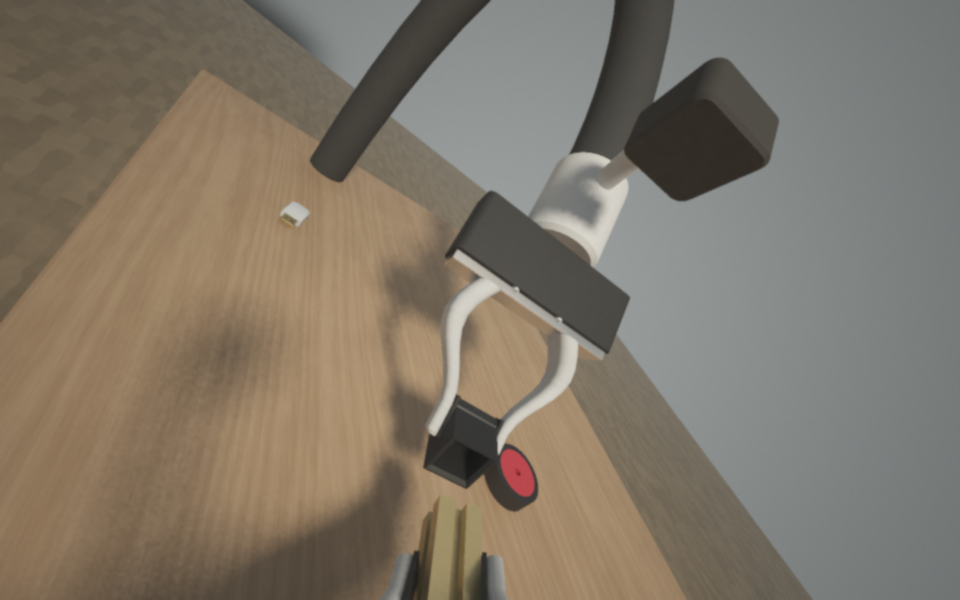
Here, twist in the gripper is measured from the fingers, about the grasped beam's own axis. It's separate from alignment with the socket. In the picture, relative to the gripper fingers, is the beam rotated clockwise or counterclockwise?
It's rotated clockwise.
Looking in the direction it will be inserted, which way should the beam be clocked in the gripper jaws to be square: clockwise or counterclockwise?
Counterclockwise
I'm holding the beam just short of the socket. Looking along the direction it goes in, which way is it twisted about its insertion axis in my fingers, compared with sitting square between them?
Clockwise
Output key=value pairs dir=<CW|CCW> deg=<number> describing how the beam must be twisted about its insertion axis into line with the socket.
dir=CW deg=11
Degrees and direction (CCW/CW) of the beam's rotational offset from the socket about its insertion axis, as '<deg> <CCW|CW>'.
11 CCW
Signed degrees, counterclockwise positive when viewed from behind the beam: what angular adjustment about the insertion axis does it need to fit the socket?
-11
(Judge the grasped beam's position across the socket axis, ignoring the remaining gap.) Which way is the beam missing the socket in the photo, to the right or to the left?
It's missing it to the left.
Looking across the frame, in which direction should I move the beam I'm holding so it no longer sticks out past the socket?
To the right.
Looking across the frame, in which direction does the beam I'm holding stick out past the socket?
To the left.
